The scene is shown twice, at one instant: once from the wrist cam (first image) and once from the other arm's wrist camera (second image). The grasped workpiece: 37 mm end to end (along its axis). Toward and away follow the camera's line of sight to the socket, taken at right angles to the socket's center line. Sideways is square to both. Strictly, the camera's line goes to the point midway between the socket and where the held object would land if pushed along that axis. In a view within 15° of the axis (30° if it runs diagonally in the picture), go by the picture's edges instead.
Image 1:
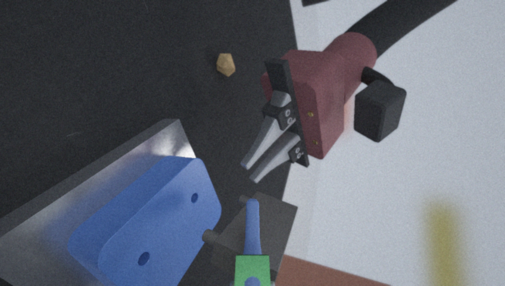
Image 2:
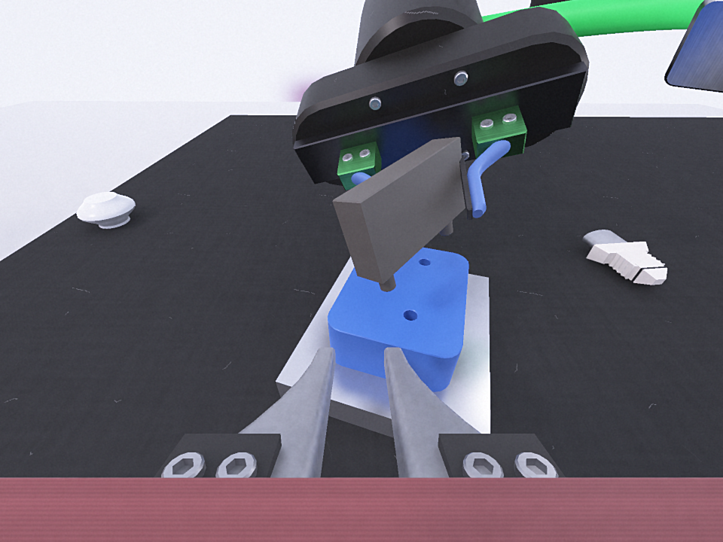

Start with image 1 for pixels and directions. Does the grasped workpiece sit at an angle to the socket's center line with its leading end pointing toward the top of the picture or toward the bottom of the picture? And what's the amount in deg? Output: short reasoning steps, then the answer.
Leading end at [225, 213]
30 mm back along its center line: [274, 235]
If it were straight, that would be at [274, 224]
The difference has a component of 9.4 px toward the bottom of the picture
At about 2.07 px/mm, that's 9.4 / 2.07 = 4.5 mm
Its rear end leans asin(4.5 / 30) = 9° that way, so its leading end points toward the top of the picture
Answer: 9 deg up
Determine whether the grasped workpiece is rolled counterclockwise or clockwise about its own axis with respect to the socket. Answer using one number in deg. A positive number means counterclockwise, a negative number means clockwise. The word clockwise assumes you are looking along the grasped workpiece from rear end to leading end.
-24
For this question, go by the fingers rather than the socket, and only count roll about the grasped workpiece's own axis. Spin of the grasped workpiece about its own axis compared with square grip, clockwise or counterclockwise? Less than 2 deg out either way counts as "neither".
clockwise
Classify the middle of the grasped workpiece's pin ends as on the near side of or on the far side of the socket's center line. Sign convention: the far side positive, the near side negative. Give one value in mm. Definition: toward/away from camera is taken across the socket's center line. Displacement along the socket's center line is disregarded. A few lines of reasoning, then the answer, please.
Image 1: leading end at [225, 213], socket at [172, 224]
Image 2: leading end at [419, 258], socket at [418, 285]
Let g be the gap along the axis, d the offset away from image 1's camera, and s the offset downward in image 1
s ≈ -12.6 mm
In image 1 it looks 24.6 mm out along the axis: 0.74 g + 0.68 d + 0.04 s = 24.6
In image 2 it looks 11.0 mm out along the axis: 0.76 g - 0.3 d + 0.57 s = 11.0
Solving: g = 26.9 mm, d = 7.6 mm
Answer: 7.6
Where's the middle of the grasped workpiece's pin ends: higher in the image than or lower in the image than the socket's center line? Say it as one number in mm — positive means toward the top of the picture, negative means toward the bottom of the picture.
12.6
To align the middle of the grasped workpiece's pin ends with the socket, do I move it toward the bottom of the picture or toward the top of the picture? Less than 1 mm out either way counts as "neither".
down
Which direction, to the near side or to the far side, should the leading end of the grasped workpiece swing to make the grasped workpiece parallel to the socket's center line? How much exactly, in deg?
14 deg to the far side
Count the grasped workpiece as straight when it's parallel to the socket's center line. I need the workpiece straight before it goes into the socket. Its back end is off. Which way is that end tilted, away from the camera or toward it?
Away from the camera.
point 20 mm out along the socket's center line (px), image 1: [200, 232]
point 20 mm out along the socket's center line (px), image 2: [423, 252]
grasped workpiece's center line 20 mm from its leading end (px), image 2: [411, 212]
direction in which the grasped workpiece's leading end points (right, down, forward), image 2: [0.26, 0.80, 0.54]
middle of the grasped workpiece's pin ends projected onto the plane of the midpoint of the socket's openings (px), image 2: [412, 305]
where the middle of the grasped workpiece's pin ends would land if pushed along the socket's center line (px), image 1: [189, 205]
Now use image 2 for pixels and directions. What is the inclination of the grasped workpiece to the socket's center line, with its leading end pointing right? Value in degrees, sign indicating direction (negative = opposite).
16
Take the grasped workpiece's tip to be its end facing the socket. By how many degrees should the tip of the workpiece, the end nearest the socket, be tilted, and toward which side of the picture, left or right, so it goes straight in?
16° to the left
